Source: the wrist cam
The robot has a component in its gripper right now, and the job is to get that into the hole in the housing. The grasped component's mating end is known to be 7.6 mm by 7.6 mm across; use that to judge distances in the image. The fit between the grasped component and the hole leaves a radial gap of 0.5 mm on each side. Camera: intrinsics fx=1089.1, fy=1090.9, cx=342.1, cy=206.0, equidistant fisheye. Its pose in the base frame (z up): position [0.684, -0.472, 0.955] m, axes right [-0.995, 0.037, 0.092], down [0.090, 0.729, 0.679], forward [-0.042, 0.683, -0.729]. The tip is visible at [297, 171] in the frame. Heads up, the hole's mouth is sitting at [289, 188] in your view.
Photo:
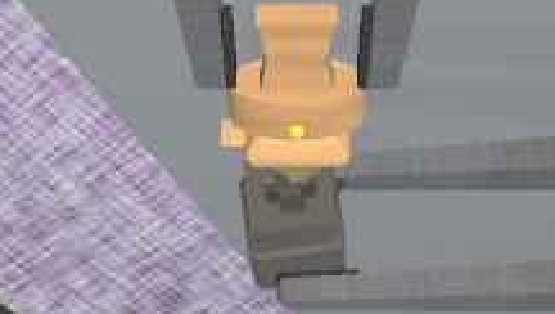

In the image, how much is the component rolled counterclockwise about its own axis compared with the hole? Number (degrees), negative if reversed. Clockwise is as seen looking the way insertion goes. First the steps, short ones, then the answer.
Across its tip, its midline runs from [284, 171] to [310, 171]
Matched to the hole, that would run from [284, 173] to [310, 170]
So it's rolled about 8° clockwise
Final answer: -8

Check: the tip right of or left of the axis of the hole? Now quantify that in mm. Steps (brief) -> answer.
Tip at [297, 171], hole at [289, 188]
Gap along the axis ≈ 8.2 mm
Pushed straight in, it lands at [299, 193]
Its miss has a component of 9.1 px right
Scale that way ≈ 5.55 px/mm
Offset = 9.1 / 5.55 = 1.6 mm
Final answer: 1.6 mm right

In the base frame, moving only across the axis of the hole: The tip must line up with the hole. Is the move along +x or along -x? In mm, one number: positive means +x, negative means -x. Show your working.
Move right ≈ -1.6 mm, along [-1.00, 0.00, 0.00]
Move farther from the camera ≈ 1.2 mm, along [0.00, -0.34, -0.94]
x: -1.6 × -1.0 + 1.2 × 0.0 = 1.6 mm
Final answer: 1.6

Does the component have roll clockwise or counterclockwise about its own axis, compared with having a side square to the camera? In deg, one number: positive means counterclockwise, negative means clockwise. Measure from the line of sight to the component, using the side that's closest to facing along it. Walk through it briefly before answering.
Across its tip, its midline runs from [284, 171] to [310, 171]
Square to the camera, that would run from [284, 171] to [310, 171]
So it's rolled about 0°
Final answer: 0

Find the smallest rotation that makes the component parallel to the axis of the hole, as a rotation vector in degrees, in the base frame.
[0, 1, 2]

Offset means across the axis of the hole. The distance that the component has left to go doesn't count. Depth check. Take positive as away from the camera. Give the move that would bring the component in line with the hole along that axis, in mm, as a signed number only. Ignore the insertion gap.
+1.2

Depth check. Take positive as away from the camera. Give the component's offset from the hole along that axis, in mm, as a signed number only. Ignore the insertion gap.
-1.2

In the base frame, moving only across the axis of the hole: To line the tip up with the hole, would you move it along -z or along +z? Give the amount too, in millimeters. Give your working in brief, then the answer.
Move right ≈ -1.6 mm, along [-1.00, 0.00, 0.00]
Move farther from the camera ≈ 1.2 mm, along [0.00, -0.34, -0.94]
z: -1.6 × 0.0 + 1.2 × -0.94 = -1.1 mm
Final answer: 1.1 mm -z

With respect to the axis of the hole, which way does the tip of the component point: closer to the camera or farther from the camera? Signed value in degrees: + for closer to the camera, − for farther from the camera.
0

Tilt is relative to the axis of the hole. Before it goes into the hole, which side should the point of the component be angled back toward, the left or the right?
It should be angled back toward the right.

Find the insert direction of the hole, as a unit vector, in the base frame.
[0.00, 0.94, -0.34]

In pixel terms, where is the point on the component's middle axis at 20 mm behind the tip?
[297, 109]

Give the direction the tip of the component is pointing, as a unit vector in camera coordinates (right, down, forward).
[-0.03, 0.46, 0.89]

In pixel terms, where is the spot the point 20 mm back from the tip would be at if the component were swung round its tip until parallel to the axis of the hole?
[292, 110]
